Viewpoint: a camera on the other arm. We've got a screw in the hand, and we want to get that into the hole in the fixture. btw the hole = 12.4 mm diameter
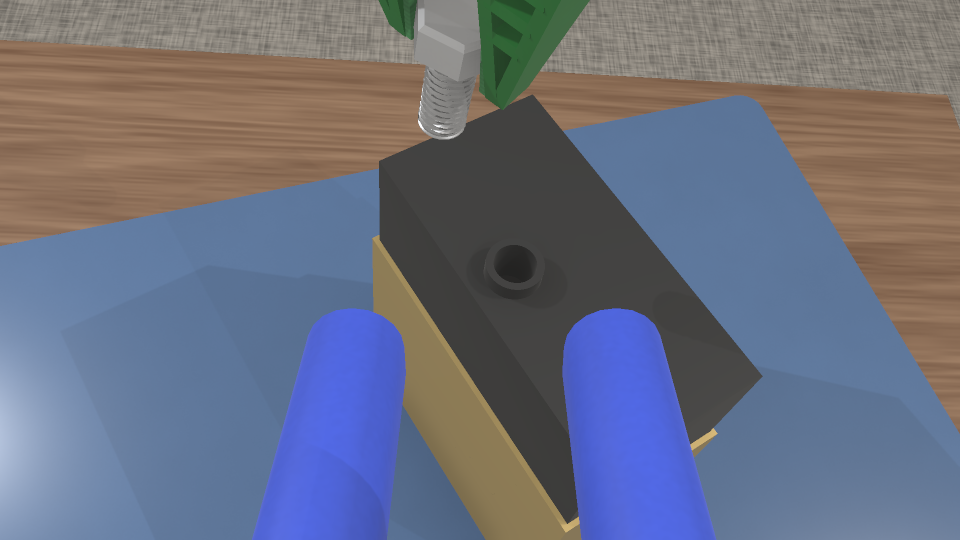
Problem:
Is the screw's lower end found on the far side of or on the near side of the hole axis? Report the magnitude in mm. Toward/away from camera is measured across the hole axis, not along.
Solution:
9.6 mm to the far side
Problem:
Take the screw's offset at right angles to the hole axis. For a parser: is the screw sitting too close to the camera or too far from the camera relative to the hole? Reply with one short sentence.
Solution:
It is too far from the camera.
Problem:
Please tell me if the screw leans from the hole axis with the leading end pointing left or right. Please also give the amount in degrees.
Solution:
4 deg left
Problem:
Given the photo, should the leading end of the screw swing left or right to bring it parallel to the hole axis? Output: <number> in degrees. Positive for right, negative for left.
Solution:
4
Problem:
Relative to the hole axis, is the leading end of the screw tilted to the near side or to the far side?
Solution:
near side
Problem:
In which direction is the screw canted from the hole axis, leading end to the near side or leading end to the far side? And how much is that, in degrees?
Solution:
3 deg to the near side
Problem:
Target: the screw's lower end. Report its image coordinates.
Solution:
x=441, y=122
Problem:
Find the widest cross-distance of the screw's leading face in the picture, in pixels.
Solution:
47
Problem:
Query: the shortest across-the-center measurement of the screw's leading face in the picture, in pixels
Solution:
35
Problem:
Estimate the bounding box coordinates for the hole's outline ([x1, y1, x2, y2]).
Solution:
[493, 245, 537, 282]
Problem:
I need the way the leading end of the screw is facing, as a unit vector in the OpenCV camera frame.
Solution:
[-0.17, 0.52, 0.84]
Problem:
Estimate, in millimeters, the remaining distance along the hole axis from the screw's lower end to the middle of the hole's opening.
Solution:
43.6 mm
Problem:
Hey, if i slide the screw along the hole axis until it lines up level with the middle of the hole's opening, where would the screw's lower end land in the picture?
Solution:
x=432, y=220
